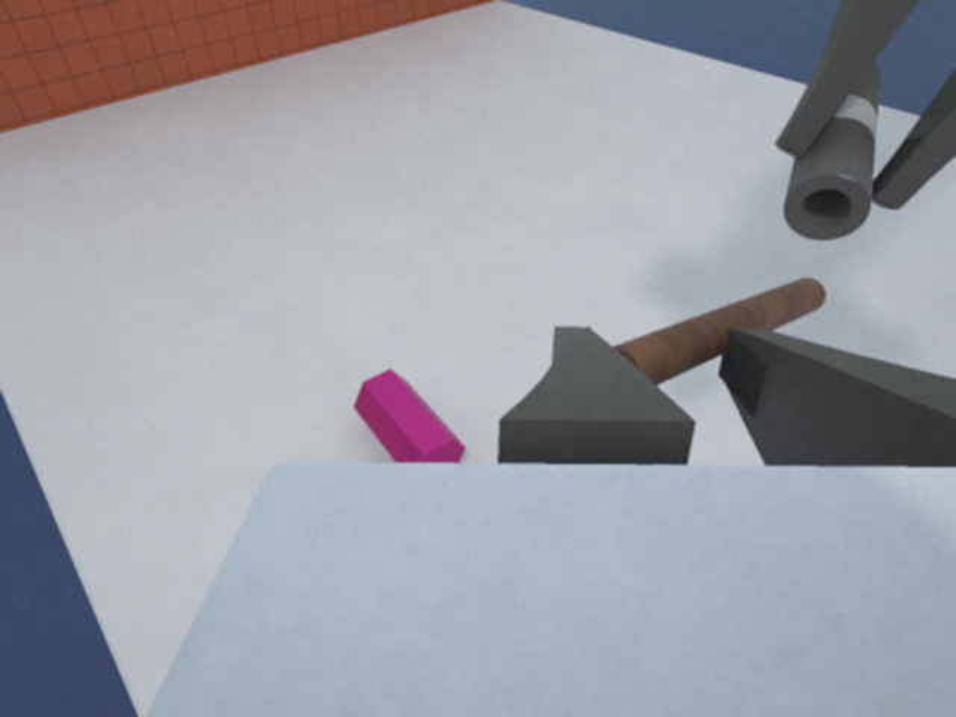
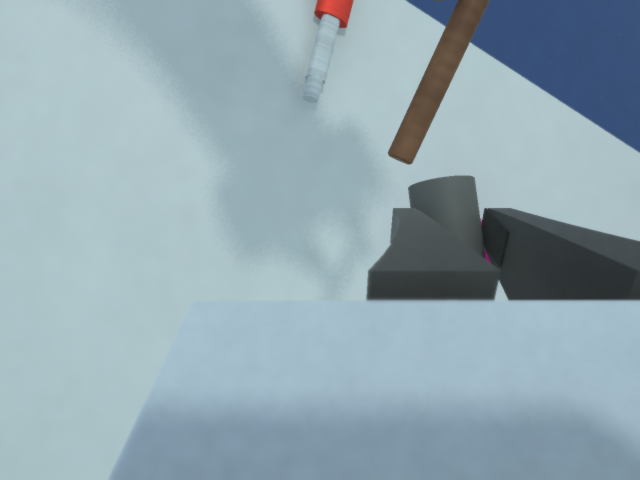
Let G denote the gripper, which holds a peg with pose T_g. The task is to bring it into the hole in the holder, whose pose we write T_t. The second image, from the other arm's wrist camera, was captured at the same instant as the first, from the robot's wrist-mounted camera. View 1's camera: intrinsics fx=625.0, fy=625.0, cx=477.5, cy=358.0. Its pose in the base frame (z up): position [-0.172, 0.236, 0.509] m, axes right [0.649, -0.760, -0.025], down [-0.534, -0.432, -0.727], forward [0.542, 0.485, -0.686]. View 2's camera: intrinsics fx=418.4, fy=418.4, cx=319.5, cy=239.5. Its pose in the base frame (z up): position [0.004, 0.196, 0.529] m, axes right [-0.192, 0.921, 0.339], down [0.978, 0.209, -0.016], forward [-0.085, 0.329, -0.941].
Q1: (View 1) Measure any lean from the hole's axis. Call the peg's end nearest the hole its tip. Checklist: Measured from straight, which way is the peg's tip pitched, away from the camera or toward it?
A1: The tip is pitched 29.0° away from the camera.
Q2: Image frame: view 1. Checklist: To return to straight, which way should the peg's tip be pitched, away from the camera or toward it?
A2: The tip should be pitched 29.0° toward the camera.
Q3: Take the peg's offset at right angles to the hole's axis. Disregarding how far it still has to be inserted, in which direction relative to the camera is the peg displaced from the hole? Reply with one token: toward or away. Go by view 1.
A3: away
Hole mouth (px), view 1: (825, 208)
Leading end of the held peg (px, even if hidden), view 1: (807, 294)
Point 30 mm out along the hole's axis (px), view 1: (812, 293)
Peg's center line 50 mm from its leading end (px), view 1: (706, 336)
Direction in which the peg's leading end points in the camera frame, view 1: [0.71, -0.22, 0.67]
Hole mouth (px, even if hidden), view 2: (440, 183)
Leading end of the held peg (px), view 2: (398, 160)
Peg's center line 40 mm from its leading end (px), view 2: (459, 30)
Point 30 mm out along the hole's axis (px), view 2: (427, 76)
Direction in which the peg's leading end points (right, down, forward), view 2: [-0.40, 0.90, 0.18]
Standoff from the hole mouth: 11.2 mm
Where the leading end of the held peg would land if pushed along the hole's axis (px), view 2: (403, 196)
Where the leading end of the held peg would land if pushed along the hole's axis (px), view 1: (812, 265)
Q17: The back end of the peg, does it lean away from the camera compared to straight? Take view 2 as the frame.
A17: No
